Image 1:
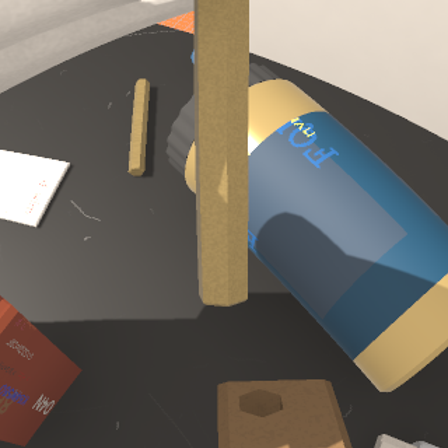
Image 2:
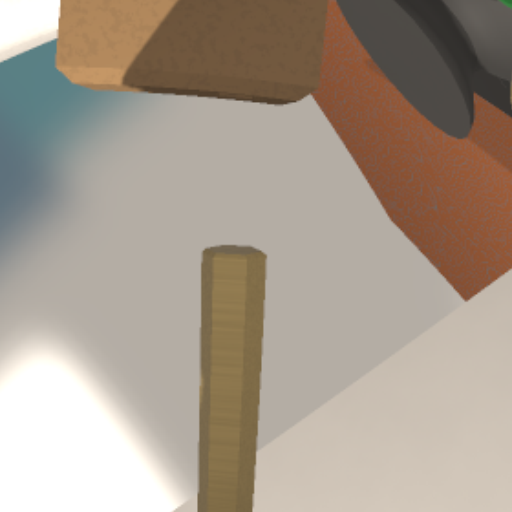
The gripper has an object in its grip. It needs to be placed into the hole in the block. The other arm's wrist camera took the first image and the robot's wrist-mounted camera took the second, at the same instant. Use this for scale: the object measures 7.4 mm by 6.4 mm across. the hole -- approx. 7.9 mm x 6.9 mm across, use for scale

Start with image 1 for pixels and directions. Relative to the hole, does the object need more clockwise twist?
Yes.
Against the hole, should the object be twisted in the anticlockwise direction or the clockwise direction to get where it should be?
clockwise
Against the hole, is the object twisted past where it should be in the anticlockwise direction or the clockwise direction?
anticlockwise
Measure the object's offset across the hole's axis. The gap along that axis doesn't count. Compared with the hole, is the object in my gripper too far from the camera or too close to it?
It's too far from the camera.
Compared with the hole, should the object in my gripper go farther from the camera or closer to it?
It should go closer to the camera.
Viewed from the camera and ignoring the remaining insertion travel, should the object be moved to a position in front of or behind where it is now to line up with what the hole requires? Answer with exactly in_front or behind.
in_front
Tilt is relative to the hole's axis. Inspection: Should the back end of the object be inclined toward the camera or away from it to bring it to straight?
The back end should be inclined 5° toward the camera.
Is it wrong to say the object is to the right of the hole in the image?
Yes
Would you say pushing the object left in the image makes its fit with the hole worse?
Yes
